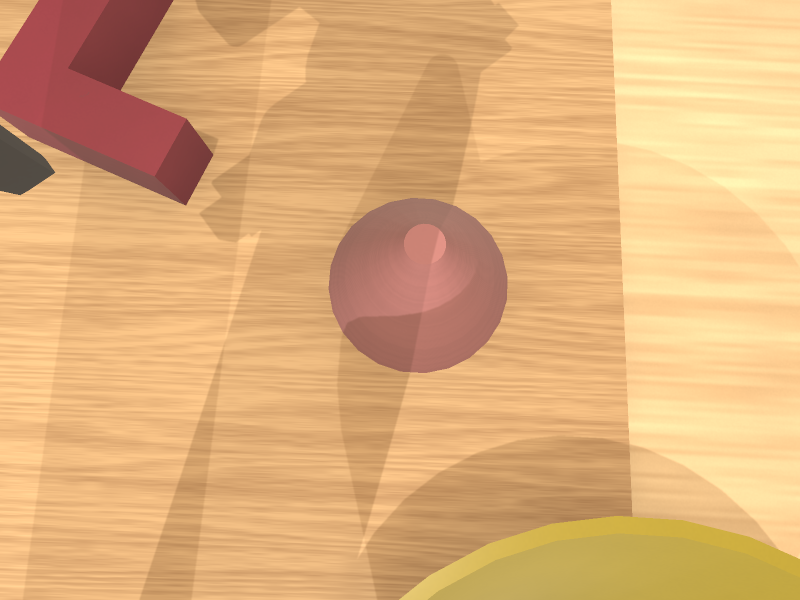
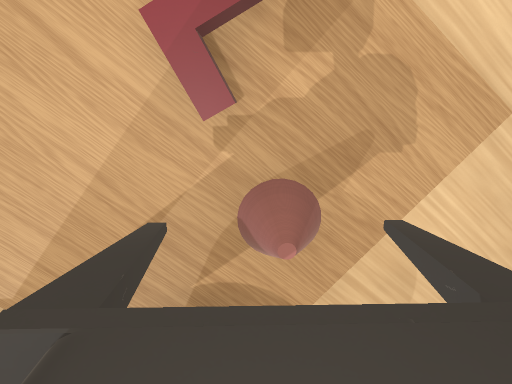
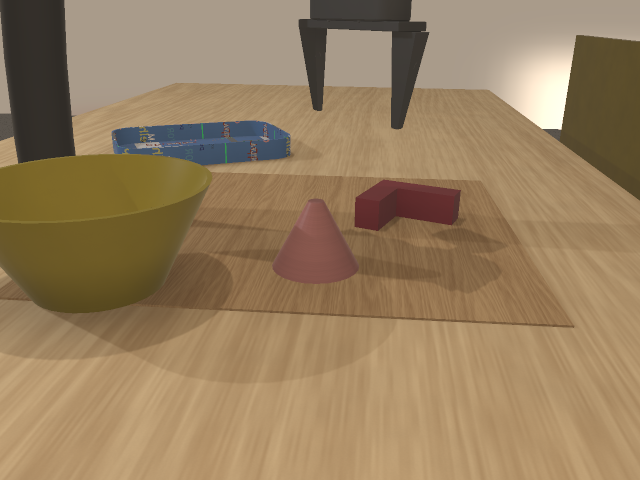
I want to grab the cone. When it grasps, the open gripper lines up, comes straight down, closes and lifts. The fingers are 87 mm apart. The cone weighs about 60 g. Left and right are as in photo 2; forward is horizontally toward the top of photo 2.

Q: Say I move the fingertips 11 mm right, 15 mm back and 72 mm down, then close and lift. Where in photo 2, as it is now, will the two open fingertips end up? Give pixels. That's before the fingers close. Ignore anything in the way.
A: [215, 201] and [349, 200]

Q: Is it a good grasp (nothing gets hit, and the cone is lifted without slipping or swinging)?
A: No.

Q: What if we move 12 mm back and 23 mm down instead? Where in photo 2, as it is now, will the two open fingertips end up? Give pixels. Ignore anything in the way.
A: [181, 228] and [360, 227]

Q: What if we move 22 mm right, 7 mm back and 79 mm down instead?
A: [233, 185] and [364, 184]

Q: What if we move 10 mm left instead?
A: [141, 226] and [359, 223]
